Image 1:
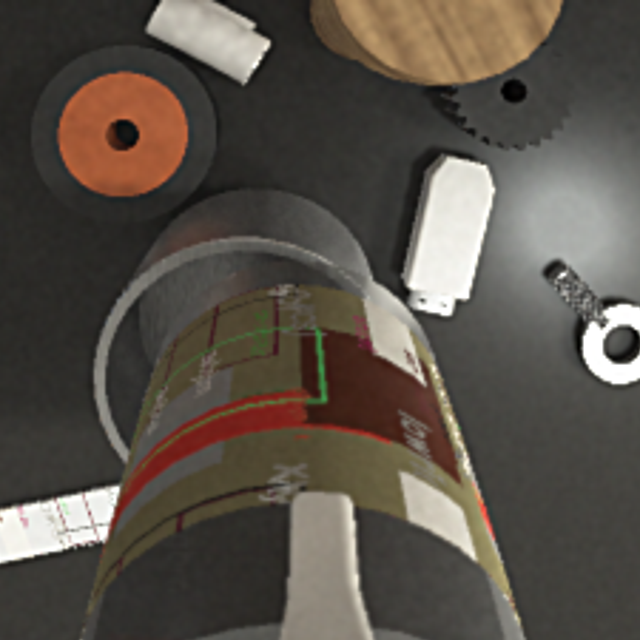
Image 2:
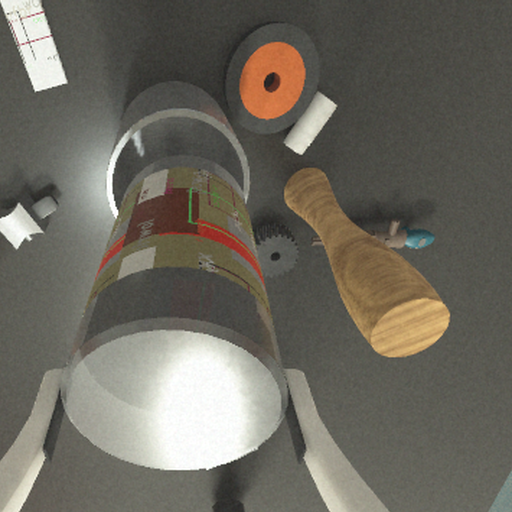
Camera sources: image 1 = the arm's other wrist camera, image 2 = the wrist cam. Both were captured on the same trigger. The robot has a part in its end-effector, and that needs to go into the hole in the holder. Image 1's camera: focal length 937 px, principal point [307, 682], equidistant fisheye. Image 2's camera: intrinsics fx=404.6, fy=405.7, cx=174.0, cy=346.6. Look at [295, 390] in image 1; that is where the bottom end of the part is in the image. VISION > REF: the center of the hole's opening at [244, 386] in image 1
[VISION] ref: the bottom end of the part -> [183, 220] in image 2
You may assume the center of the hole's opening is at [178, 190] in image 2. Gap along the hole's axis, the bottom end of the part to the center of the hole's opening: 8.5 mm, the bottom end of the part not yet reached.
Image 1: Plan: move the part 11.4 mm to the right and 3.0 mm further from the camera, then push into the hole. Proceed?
No. That move goes the wrong way. Tilt the part's back end 4 degrees nearer to the camera, pivoting on its leading end. Move the part 11.4 mm to the left and 3.0 mm further from the camera. Then slide it straight in.
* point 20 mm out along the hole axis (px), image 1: [239, 420]
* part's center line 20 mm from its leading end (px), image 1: [296, 433]
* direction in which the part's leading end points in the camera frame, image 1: [-0.02, -0.68, 0.73]
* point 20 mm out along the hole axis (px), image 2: [179, 206]
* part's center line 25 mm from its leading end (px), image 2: [182, 244]
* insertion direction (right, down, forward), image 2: [-0.03, -0.66, 0.75]
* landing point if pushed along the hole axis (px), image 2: [183, 213]
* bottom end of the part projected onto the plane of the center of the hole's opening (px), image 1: [295, 377]
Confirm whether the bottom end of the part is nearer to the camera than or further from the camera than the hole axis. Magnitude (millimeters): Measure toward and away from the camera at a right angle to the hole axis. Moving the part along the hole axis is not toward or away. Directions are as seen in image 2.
further, 11.7 mm
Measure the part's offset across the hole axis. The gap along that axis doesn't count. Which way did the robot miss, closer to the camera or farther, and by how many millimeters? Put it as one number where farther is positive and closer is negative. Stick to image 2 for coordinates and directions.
+11.7 mm
